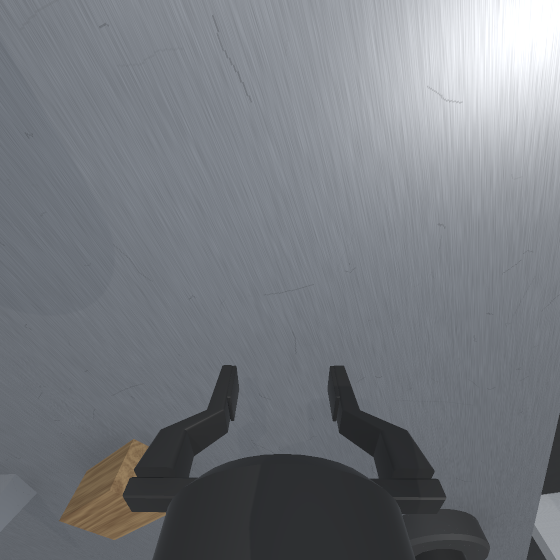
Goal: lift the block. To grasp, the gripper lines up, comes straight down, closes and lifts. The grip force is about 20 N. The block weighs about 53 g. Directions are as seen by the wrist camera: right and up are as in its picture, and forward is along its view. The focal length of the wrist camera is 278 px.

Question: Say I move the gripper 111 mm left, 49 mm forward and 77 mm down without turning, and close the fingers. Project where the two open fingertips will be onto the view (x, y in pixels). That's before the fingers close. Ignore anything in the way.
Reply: [82, 468] and [148, 468]

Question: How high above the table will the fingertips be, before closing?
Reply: 17 mm

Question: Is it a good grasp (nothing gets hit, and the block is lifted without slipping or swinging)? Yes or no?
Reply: No

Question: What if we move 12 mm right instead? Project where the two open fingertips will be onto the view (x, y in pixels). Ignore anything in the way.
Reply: [261, 377] and [352, 377]

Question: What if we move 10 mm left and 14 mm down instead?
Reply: [218, 405] and [308, 405]

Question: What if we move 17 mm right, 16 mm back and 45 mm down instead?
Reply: [272, 493] and [375, 494]

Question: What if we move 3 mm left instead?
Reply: [231, 377] and [322, 377]

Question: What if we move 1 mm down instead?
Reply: [238, 378] and [328, 378]
